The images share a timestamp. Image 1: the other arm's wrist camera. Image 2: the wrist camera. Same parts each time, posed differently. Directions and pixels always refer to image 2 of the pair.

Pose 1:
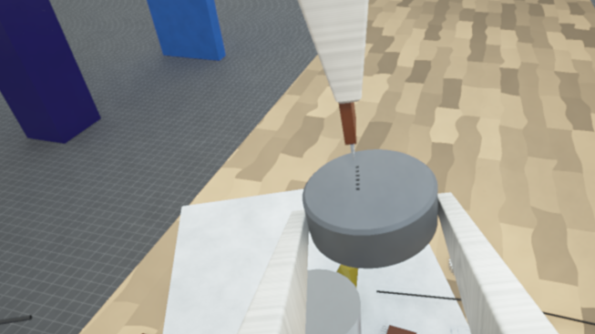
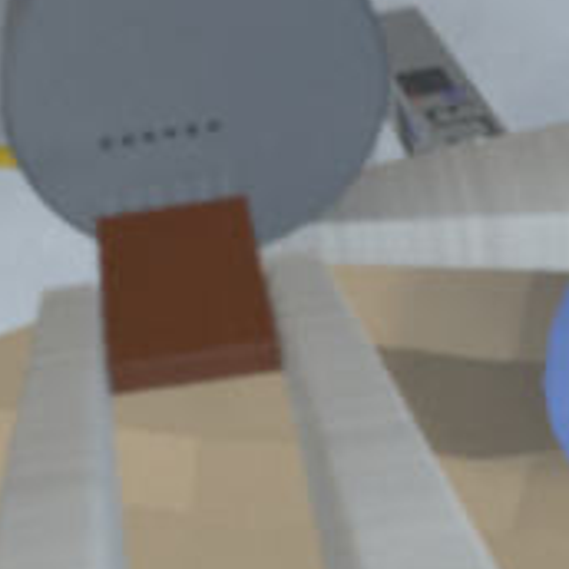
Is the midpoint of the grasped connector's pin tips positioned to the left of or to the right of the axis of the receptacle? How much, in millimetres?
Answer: 0.0 mm
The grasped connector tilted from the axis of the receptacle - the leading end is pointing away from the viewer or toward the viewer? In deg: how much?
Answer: 0 deg
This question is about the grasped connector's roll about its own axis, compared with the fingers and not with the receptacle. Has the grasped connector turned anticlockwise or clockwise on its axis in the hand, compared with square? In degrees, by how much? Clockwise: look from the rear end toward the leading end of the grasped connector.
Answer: 0 deg
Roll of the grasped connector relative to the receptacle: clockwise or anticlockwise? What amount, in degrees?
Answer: 0 deg
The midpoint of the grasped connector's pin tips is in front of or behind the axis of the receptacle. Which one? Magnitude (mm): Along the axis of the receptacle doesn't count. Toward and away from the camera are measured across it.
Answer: 0.0 mm
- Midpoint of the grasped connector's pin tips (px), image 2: (167, 186)
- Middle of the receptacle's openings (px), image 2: (160, 135)

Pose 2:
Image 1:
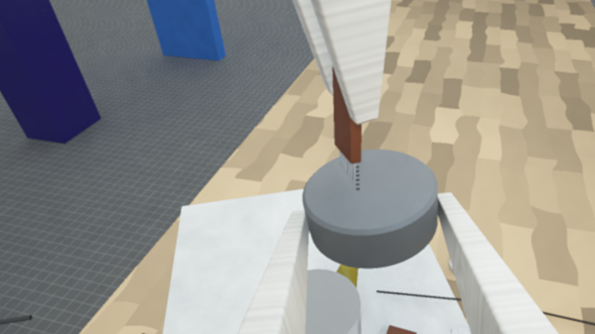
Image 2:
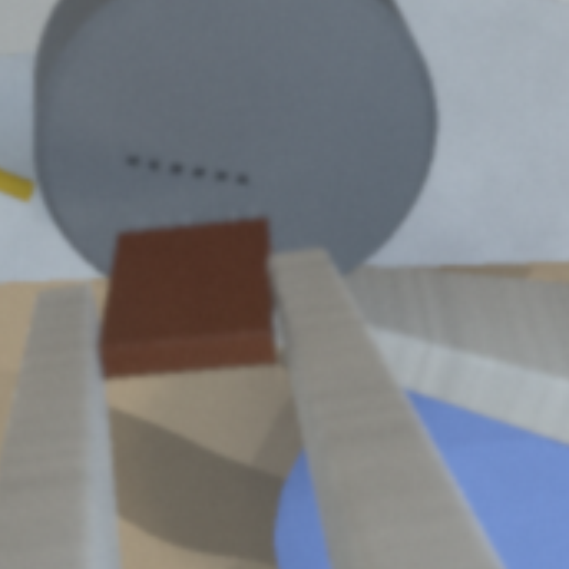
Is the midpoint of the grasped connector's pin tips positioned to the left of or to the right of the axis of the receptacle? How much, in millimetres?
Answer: 0.2 mm right
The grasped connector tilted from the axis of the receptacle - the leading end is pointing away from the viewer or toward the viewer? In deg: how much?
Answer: 10 deg away
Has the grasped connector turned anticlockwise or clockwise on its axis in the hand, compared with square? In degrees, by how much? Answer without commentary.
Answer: 0 deg
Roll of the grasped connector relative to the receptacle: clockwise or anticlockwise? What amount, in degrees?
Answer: 21 deg anticlockwise
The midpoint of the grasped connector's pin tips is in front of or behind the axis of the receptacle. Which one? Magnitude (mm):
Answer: 3.3 mm behind
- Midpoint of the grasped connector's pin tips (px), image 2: (196, 213)
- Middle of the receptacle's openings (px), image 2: (187, 171)

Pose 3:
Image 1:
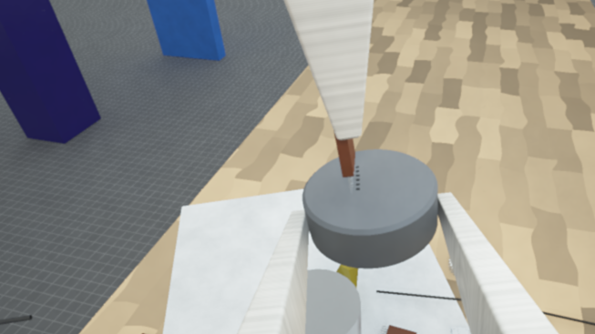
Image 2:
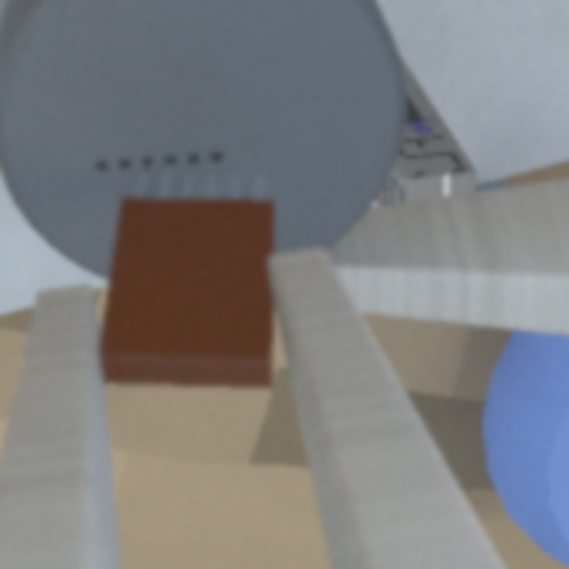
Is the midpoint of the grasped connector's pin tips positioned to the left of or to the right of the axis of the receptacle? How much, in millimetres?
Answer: 4.3 mm right
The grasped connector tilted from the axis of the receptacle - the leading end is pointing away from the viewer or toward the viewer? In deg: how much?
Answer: 1 deg toward
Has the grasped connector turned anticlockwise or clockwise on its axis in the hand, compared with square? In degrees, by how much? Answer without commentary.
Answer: 6 deg clockwise
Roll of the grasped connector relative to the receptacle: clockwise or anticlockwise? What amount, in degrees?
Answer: 1 deg clockwise
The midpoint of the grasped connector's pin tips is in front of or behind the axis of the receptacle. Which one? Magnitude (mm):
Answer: 2.0 mm behind
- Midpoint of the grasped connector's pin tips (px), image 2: (200, 176)
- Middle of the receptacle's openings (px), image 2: (159, 162)

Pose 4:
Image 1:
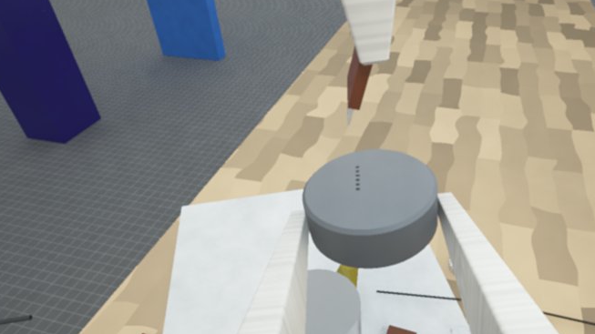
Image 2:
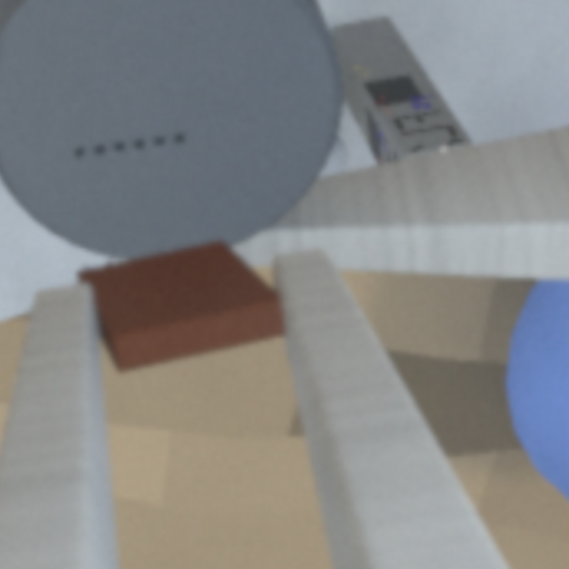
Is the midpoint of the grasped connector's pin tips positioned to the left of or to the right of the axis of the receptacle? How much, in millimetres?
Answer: 0.0 mm
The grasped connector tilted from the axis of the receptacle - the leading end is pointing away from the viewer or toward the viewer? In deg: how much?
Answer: 20 deg away
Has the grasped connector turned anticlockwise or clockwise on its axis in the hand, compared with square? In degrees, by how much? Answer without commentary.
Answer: 2 deg anticlockwise
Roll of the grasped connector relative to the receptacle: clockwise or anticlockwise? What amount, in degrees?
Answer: 1 deg anticlockwise
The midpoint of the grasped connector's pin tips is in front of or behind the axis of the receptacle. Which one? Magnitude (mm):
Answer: 0.0 mm
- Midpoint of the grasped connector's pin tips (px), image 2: (141, 256)
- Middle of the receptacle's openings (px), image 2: (129, 146)

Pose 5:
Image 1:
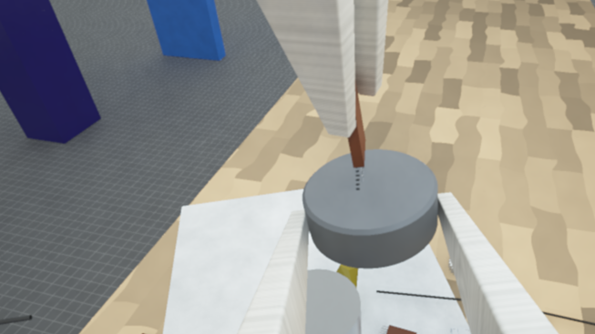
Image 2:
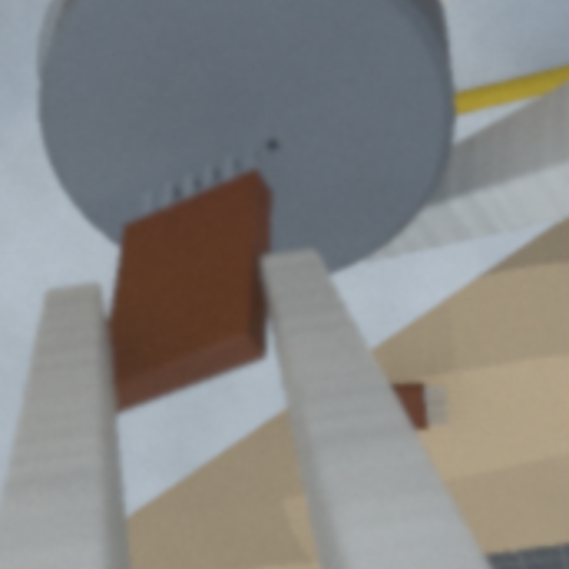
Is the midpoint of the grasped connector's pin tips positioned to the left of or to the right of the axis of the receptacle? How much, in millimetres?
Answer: 2.4 mm left
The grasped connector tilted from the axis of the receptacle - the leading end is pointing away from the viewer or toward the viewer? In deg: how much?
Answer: 2 deg toward
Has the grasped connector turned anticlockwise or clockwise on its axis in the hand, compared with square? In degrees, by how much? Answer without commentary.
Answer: 23 deg anticlockwise
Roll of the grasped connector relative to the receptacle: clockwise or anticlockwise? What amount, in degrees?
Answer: 3 deg clockwise
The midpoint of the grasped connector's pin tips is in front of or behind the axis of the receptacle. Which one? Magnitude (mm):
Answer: 0.7 mm in front
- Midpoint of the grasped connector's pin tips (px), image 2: (200, 171)
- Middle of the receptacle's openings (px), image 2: (223, 170)

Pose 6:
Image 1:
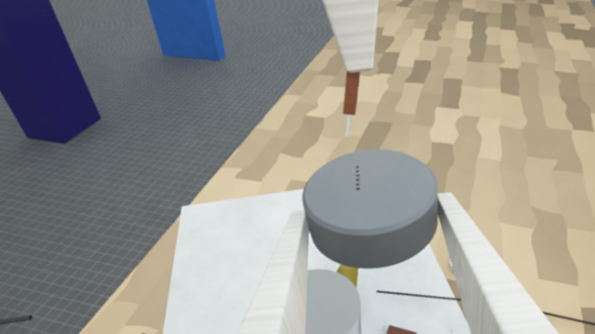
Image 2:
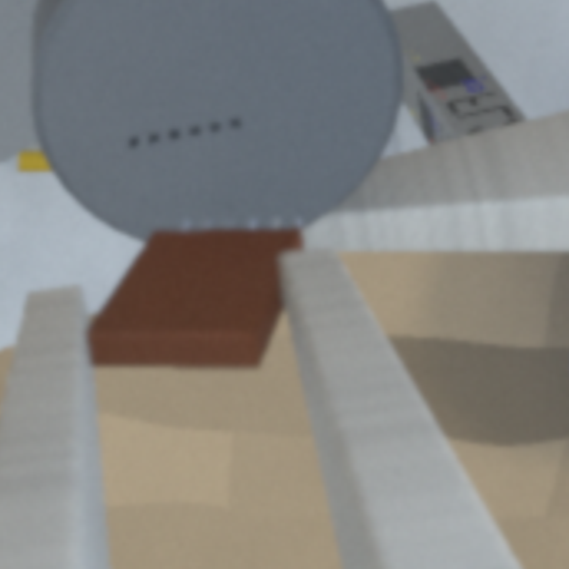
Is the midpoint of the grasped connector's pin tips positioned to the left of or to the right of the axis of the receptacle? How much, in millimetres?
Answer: 4.5 mm right
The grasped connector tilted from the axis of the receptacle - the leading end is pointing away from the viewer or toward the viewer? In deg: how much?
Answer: 13 deg away
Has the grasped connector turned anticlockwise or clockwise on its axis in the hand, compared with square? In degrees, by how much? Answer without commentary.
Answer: 2 deg clockwise
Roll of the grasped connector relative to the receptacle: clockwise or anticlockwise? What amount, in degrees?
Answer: 2 deg clockwise
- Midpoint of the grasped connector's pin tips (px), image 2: (241, 220)
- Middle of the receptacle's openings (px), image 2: (184, 133)
